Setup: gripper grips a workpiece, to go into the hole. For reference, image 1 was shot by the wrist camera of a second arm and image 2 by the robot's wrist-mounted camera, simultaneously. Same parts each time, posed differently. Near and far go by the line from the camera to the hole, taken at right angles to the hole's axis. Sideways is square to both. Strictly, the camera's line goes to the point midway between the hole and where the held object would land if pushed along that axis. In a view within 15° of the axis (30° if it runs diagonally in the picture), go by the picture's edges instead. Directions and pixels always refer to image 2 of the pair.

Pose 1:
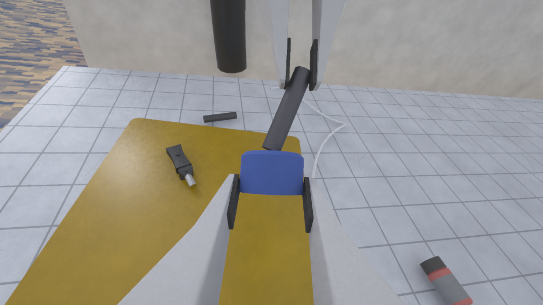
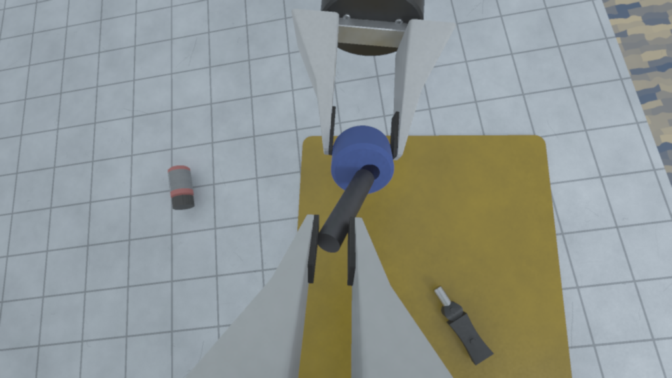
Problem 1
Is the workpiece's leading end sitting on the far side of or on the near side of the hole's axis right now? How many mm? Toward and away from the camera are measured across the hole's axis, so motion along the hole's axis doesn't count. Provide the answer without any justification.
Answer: Far side, 1.8 mm
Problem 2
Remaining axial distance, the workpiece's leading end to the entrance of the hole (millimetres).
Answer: 2.3 mm

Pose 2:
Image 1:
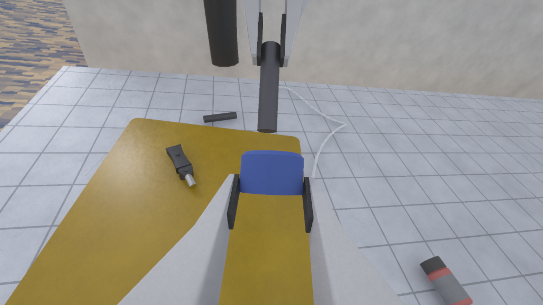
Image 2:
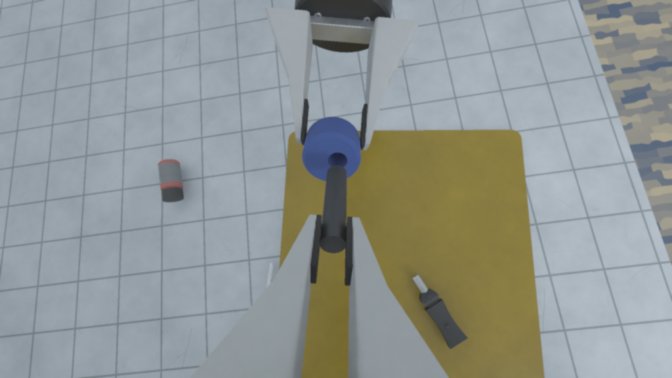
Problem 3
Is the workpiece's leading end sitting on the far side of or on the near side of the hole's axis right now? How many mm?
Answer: 0.0 mm
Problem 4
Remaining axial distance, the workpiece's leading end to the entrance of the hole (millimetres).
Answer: 14.0 mm

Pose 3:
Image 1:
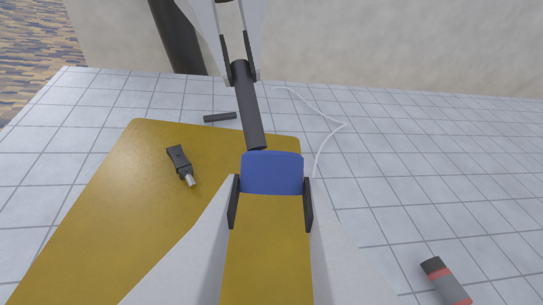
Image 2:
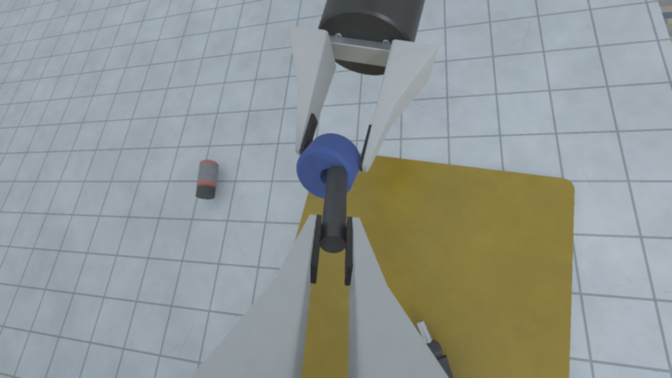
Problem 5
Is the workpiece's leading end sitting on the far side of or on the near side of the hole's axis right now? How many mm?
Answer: Near side, 6.9 mm
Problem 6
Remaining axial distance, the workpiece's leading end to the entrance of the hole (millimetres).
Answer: 1.8 mm

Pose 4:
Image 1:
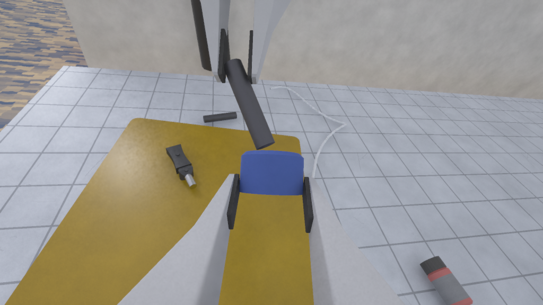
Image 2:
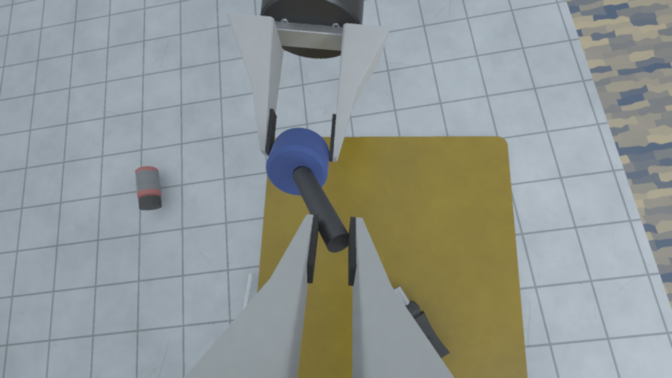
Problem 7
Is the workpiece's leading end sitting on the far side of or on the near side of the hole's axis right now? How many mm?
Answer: Near side, 2.6 mm
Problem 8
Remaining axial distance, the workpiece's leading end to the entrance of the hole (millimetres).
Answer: 4.2 mm

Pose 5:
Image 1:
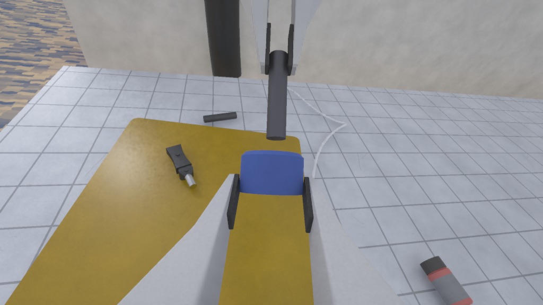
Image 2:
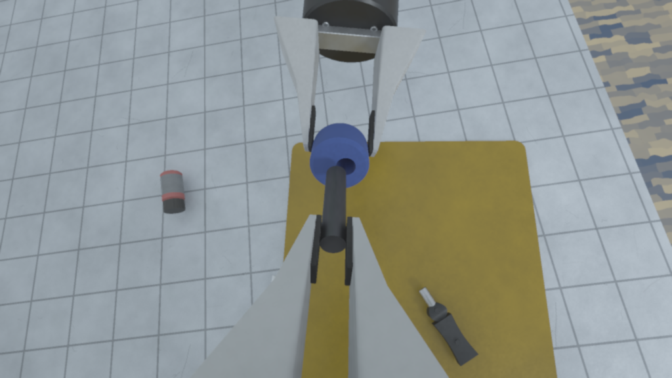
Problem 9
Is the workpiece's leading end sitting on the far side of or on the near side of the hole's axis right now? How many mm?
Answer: Near side, 0.2 mm
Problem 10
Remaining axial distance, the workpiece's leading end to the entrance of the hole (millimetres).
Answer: 9.5 mm
